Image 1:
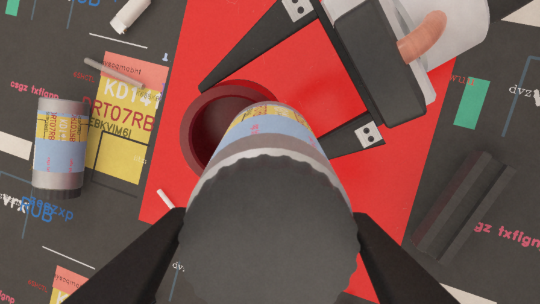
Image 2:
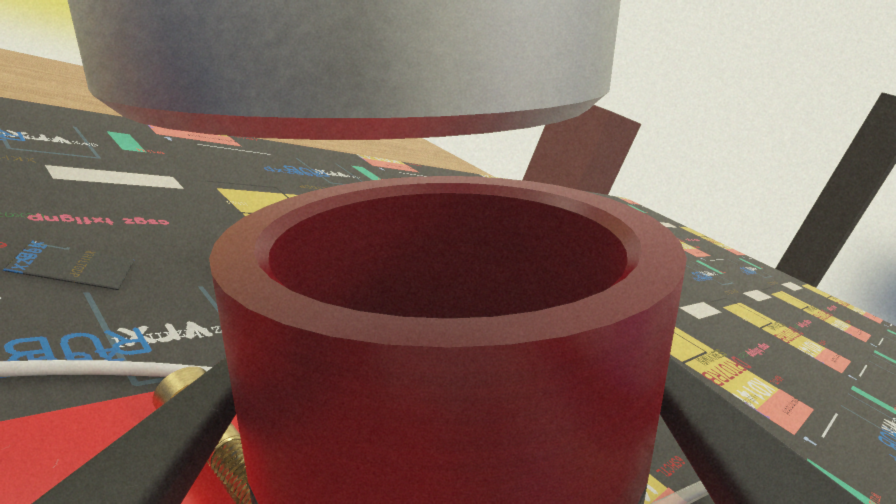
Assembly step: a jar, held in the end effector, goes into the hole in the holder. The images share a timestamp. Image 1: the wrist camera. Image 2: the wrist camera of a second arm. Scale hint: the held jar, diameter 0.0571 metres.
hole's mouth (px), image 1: [233, 140]
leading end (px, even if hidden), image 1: [269, 143]
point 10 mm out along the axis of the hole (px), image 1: [232, 143]
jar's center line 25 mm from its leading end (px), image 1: [269, 154]
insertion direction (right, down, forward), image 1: [0.01, -0.30, 0.95]
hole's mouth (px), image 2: [447, 229]
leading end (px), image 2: [366, 95]
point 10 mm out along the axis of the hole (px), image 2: [447, 175]
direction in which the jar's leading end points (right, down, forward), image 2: [-0.01, 0.92, 0.39]
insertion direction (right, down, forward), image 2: [0.00, 0.93, 0.37]
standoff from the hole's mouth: 0.0263 m
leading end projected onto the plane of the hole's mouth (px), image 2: [376, 290]
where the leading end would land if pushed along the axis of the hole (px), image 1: [269, 133]
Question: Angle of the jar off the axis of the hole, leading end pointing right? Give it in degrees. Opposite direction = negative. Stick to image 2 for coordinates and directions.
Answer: -0.7
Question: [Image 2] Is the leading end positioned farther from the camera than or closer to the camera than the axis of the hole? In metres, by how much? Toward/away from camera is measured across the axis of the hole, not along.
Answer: 0.0249 m closer
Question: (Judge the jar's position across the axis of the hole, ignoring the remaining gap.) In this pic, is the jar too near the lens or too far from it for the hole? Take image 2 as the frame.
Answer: Too near
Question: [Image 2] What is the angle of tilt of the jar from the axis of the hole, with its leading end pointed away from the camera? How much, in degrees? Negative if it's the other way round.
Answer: 1.3
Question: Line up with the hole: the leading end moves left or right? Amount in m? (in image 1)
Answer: 0.0249 m left
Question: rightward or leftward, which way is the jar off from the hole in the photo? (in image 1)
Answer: rightward
